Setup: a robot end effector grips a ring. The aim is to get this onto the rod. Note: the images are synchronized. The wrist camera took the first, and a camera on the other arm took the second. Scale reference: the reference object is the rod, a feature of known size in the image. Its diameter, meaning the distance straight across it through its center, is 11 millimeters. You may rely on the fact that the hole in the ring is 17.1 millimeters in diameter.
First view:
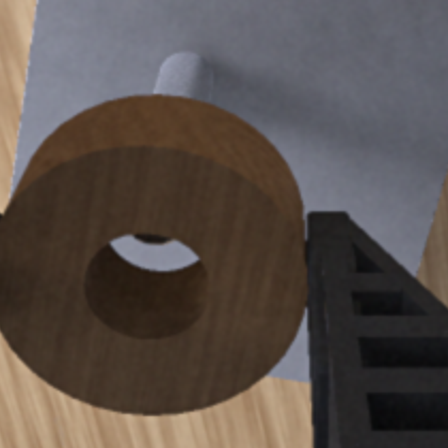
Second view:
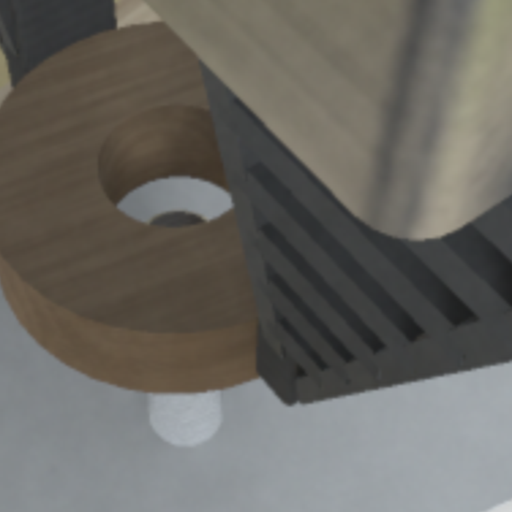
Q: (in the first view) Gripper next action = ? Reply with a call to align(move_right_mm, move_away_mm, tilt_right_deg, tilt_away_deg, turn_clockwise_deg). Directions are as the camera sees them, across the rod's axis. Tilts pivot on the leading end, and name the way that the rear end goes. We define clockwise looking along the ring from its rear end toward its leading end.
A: align(-1.0, -0.4, 0, 0, 0)
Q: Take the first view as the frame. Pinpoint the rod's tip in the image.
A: (154, 218)
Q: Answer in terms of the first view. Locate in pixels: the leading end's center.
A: (160, 222)
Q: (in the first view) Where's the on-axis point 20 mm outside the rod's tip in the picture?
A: (132, 318)
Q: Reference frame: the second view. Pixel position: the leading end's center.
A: (178, 234)
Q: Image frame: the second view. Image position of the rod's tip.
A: (178, 242)
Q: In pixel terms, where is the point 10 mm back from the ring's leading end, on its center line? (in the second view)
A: (176, 183)
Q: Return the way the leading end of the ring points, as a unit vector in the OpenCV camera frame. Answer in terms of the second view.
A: [0.00, 0.54, 0.84]
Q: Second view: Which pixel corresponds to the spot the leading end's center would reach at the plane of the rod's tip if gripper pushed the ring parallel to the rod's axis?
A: (178, 235)
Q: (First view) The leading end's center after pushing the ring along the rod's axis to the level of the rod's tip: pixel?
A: (160, 221)
